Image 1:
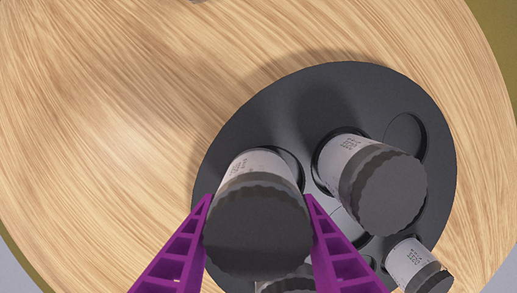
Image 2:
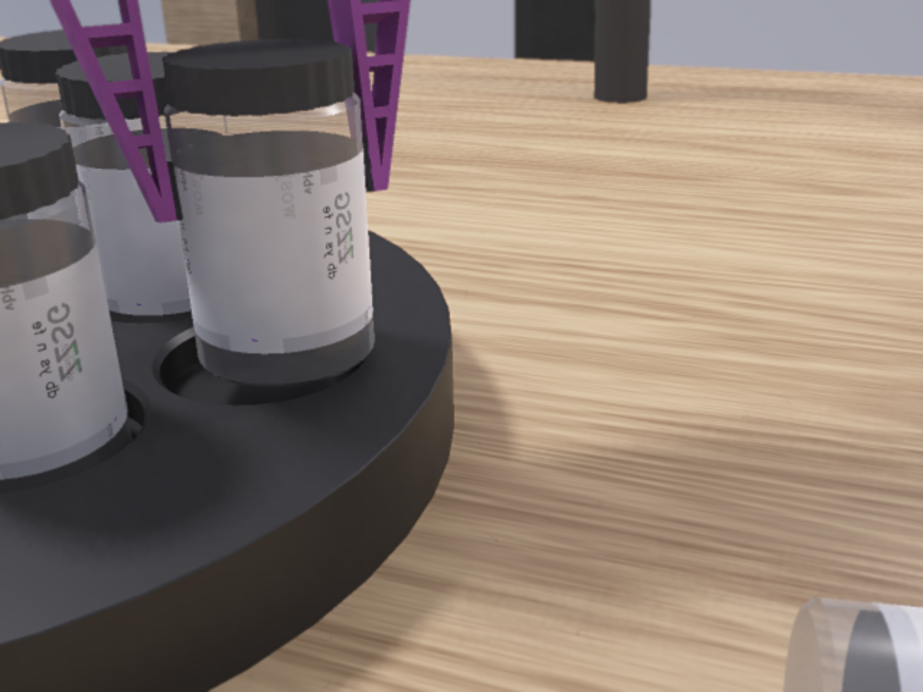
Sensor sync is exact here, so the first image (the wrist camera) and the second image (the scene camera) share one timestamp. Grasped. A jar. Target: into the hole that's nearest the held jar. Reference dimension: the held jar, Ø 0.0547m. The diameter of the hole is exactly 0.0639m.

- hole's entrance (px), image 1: (267, 183)
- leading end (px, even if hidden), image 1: (259, 178)
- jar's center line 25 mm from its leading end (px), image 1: (258, 190)
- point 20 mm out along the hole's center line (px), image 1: (268, 192)
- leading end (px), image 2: (287, 351)
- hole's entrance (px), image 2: (261, 353)
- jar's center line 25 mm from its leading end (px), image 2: (280, 276)
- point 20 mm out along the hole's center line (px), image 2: (255, 295)
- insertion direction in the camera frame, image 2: [0.02, 0.90, 0.44]
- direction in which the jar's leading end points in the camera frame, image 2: [0.02, 0.91, 0.42]
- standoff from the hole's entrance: 2 mm
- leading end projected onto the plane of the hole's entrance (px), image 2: (288, 355)
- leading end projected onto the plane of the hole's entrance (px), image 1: (259, 177)

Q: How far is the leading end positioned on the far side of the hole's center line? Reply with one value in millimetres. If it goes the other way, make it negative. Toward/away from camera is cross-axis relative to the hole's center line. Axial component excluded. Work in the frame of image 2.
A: -4

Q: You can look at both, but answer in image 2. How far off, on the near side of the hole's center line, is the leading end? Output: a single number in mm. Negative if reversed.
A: 4

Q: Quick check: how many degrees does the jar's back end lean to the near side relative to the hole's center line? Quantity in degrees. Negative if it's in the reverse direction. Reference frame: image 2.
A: -1

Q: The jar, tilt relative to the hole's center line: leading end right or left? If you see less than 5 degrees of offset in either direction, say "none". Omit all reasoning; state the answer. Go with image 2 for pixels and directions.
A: none
